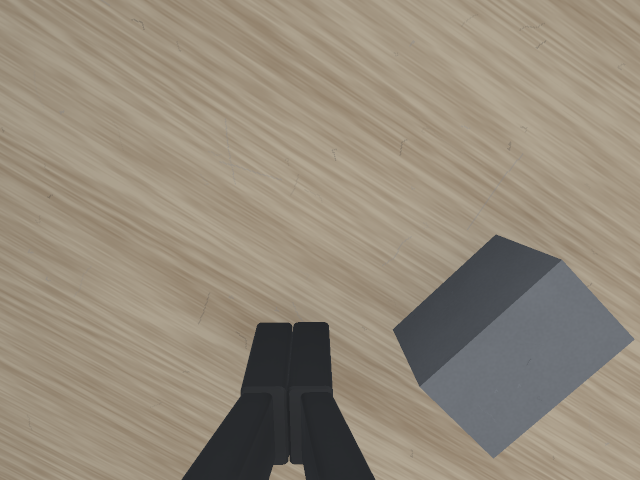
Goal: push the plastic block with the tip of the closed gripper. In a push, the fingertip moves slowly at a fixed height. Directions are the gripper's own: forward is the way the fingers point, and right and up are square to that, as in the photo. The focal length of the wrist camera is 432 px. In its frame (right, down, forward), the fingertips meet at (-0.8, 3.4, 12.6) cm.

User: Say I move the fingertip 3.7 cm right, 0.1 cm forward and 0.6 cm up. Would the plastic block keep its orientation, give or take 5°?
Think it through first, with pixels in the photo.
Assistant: The push goes from (293, 355) to (422, 333).
In the photo, it goes mostly right.
The center of mass is at (494, 333). Projected to the push's height, it's at (484, 324).
The push's line passes through the center of mass.
Pushing right, through the center of mass, slides it with almost no turn.
Answer: Yes.

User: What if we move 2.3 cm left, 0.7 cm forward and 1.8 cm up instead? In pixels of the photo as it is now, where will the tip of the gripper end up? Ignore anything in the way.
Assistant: (215, 288)

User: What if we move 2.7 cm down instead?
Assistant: (295, 430)
